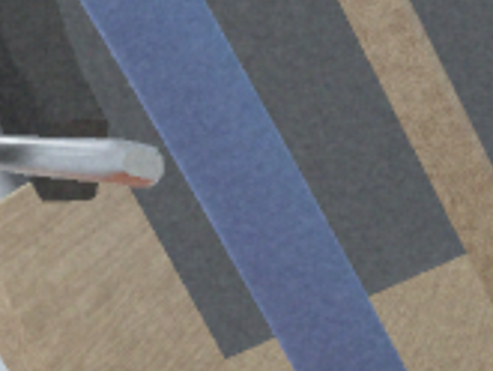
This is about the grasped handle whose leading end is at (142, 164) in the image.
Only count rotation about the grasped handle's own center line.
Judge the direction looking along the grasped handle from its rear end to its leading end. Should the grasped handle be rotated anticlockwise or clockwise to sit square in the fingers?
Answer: clockwise
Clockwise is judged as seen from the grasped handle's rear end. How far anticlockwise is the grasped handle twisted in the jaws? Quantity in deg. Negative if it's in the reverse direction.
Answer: 13
